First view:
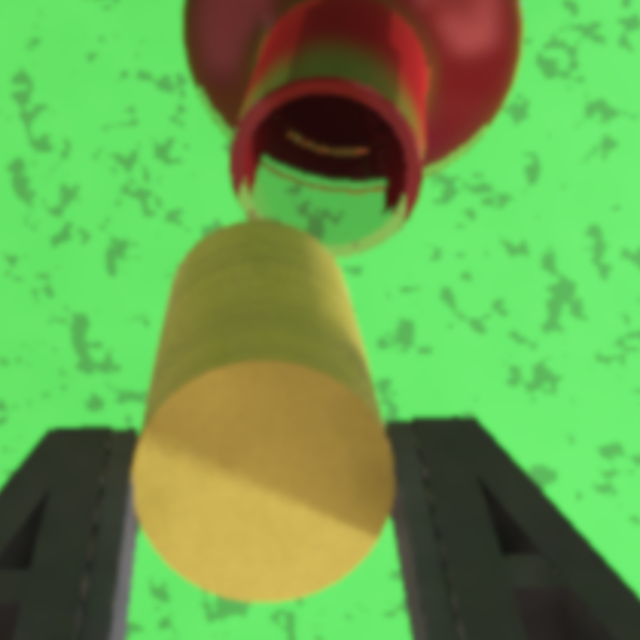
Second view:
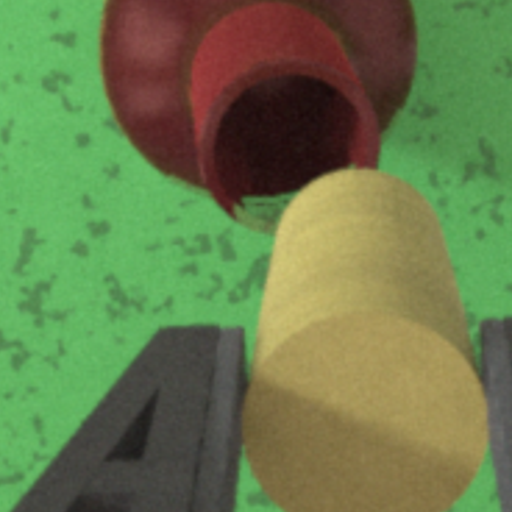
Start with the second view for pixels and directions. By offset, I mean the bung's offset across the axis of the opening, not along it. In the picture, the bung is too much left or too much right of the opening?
Too much right
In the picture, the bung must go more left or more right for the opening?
More left
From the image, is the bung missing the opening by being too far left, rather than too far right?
No
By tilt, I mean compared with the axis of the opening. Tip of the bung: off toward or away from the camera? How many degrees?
Toward, 2°
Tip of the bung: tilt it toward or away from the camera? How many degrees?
Away, 2°
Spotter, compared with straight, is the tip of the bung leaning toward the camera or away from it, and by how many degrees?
Toward the camera, 2°
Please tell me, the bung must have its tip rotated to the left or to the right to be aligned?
To the left.
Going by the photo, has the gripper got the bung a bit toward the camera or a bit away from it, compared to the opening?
A bit away from the camera, 1.2 mm.
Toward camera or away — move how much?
1.2 mm toward the camera.
